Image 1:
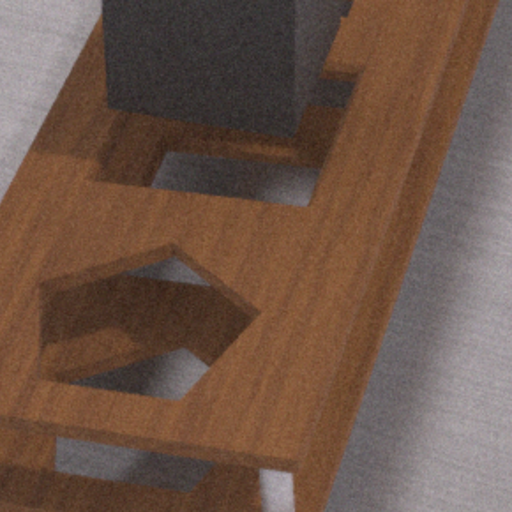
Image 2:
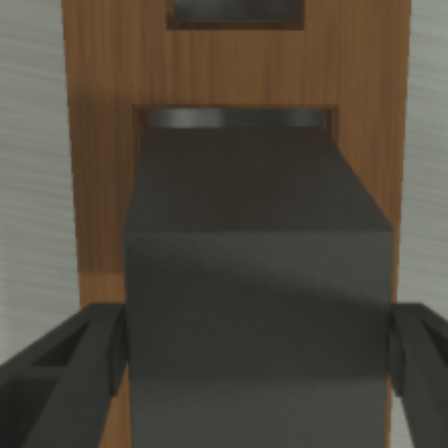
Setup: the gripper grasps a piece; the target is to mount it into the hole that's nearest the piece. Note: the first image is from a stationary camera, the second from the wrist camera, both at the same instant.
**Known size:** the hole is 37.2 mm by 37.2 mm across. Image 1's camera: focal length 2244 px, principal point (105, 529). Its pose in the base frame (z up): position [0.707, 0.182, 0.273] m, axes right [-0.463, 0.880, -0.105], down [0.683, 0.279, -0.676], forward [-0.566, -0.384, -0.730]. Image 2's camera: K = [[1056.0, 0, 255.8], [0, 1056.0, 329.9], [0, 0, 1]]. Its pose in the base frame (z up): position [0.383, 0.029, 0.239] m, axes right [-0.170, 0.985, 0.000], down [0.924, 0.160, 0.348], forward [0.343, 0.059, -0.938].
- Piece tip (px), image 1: (226, 67)
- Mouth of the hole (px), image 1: (227, 121)
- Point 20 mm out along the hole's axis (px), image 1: (220, 23)
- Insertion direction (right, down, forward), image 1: [0.10, 0.68, 0.73]
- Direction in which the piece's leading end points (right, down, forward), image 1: [0.05, 0.67, 0.74]
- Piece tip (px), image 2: (235, 212)
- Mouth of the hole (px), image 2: (236, 205)
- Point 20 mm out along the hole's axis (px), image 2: (234, 232)
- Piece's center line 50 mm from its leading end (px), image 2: (249, 297)
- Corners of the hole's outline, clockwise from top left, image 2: (137, 109), (333, 109), (328, 295), (144, 295)
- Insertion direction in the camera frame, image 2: [0.00, -0.35, 0.94]
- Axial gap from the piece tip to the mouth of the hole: 1.0 cm
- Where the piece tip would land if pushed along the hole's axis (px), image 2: (236, 199)
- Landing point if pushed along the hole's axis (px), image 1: (229, 117)

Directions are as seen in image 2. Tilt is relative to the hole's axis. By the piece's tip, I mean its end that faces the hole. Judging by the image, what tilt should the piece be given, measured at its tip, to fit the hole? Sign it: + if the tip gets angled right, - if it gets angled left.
3°

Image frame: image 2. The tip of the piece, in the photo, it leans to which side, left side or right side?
left

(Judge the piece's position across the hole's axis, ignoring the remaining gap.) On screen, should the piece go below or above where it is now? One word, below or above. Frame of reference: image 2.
below

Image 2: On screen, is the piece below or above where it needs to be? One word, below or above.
above
